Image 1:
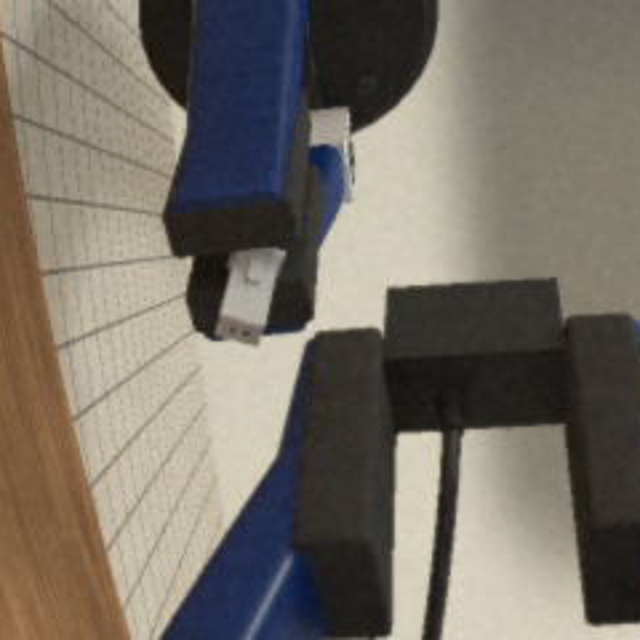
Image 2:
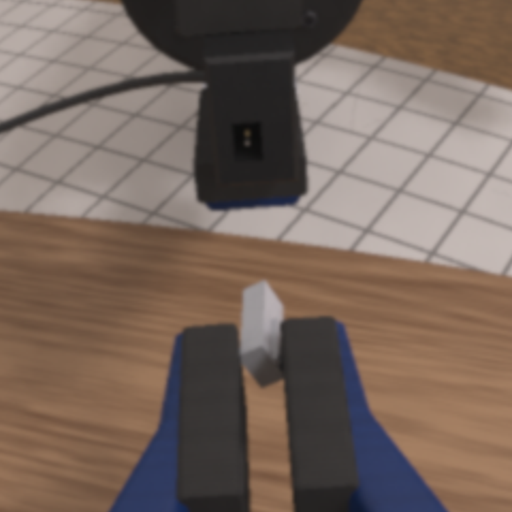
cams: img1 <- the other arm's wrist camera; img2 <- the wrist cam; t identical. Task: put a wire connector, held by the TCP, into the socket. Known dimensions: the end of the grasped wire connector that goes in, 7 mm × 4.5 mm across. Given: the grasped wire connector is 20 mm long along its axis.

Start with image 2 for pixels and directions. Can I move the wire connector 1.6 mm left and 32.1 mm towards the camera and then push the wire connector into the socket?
No. Swing the wire connector's back end 3° right, pivoting on its tip. Twist it 26° clockwise, as seen from its back end. Then make that move, and guide it straight in.
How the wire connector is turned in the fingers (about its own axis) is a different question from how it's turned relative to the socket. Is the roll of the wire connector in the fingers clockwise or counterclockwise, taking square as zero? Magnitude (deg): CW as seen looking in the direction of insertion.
Counterclockwise, 26°
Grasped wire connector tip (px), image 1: (239, 331)
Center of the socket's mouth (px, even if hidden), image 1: (451, 324)
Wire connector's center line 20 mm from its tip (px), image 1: (256, 256)
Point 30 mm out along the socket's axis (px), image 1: (450, 209)
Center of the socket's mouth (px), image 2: (247, 142)
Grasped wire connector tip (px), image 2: (263, 297)
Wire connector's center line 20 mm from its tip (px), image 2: (261, 367)
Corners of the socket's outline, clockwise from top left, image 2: (231, 123), (260, 121), (263, 160), (234, 162)
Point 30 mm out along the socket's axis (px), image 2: (250, 237)
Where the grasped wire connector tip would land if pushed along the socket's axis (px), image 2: (263, 293)
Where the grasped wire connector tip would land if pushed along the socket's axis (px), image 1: (238, 336)
